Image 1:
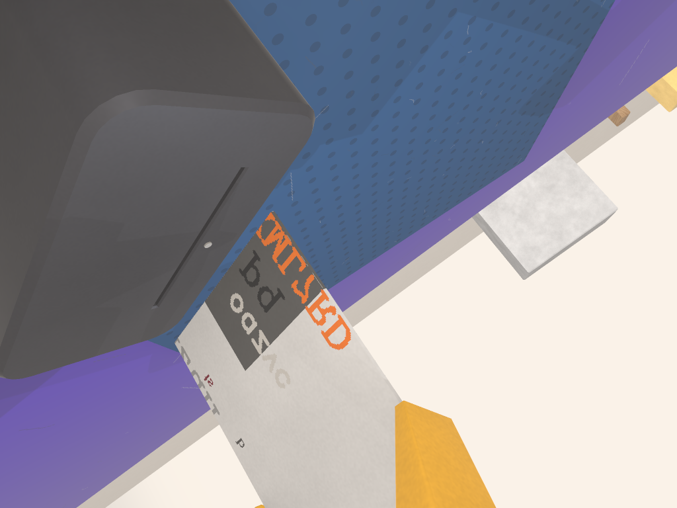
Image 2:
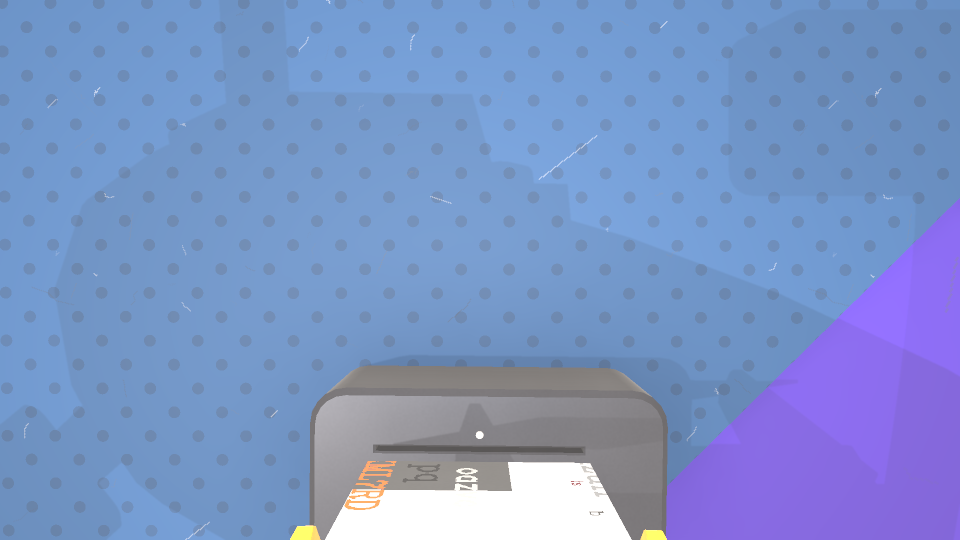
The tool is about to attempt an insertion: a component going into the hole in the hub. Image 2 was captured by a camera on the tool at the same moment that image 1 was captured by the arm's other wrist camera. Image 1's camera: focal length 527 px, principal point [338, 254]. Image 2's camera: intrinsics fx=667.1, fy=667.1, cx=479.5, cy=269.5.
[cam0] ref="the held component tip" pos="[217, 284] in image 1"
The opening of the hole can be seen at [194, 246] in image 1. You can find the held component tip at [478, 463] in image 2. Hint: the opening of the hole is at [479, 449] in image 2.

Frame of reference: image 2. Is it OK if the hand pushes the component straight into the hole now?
Yes. It's lined up and straight, so slide it straight in.
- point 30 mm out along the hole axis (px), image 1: [256, 349]
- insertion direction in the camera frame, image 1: [-0.55, -0.78, 0.29]
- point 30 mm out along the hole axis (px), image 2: [479, 490]
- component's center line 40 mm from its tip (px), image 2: [479, 531]
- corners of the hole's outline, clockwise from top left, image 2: [378, 446], [579, 448], [579, 453], [378, 451]
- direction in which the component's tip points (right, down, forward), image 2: [0.00, -0.02, 1.00]
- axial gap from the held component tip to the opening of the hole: 11.7 mm
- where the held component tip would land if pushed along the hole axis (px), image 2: [478, 449]
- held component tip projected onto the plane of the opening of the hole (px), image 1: [194, 246]
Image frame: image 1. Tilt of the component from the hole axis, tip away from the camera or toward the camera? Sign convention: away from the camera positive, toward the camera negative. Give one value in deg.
0
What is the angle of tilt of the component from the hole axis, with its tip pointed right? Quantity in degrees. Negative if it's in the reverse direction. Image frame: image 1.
0
